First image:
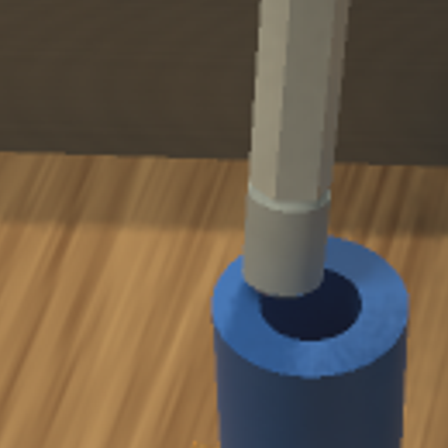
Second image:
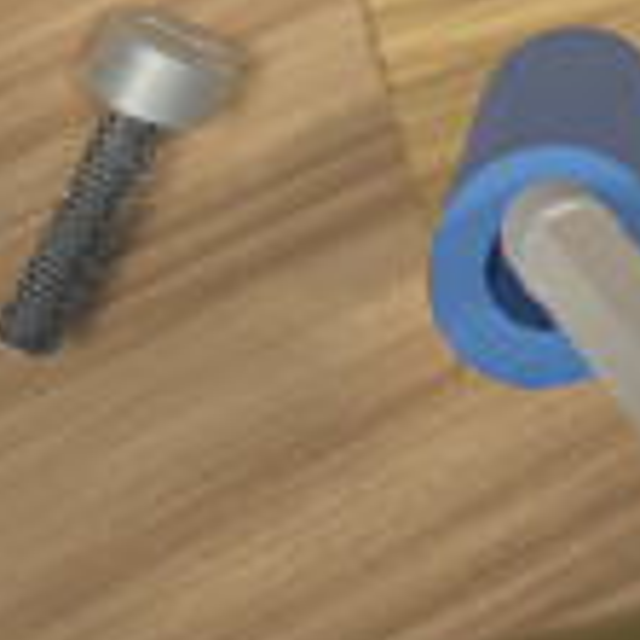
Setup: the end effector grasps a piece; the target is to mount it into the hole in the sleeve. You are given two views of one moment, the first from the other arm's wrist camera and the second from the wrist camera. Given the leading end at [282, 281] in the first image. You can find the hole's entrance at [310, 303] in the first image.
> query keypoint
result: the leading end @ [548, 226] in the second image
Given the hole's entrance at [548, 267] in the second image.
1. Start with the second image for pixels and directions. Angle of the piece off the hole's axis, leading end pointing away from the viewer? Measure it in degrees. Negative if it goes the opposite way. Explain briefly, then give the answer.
Leading end at [548, 226]
30 mm back along its center line: [615, 302]
If it were straight, that would be at [529, 339]
The difference has a component of 41.2 px toward the viewer
At about 12.51 px/mm, that's 41.2 / 12.51 = 3.3 mm
Its back end leans asin(3.3 / 30) = 6° that way, so its leading end points away from the viewer
Final answer: 6
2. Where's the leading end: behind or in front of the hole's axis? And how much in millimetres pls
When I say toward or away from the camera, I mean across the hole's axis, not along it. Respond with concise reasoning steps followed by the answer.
The second image: leading end at [548, 226], hole at [548, 267]
The first image: leading end at [282, 281], hole at [310, 303]
Let g be the gap along the axis, d the offset away from the second image's camera, and s the offset to the right in the second image
s ≈ -0.6 mm
In the second image it looks -3.7 mm out along the axis: 0.31 g + 0.95 d = -3.7
In the first image it looks 2.6 mm out along the axis: 0.69 g - 0.52 d + 0.49 s = 2.6
Solving: g = 1.0 mm, d = -4.2 mm
Final answer: In front, 4.2 mm
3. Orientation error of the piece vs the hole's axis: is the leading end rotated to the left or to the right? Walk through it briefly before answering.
Leading end at [548, 226]
30 mm back along its center line: [615, 302]
If it were straight, that would be at [529, 339]
The difference has a component of 79.7 px to the right
At about 12.24 px/mm, that's 79.7 / 12.24 = 6.5 mm
Its back end leans asin(6.5 / 30) = 13° that way, so its leading end points to the left
Final answer: Left
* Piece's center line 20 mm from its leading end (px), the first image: [294, 128]
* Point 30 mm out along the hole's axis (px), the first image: [310, 104]
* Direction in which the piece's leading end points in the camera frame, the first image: [-0.12, 0.79, 0.60]
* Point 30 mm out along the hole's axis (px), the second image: [529, 387]
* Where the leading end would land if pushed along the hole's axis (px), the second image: [549, 222]
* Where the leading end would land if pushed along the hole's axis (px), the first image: [282, 287]
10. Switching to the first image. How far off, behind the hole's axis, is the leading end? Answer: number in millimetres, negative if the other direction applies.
2.6
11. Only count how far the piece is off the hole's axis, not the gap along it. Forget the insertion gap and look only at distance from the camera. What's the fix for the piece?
Move it toward the camera.
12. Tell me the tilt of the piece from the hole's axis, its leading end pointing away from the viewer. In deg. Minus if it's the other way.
-13
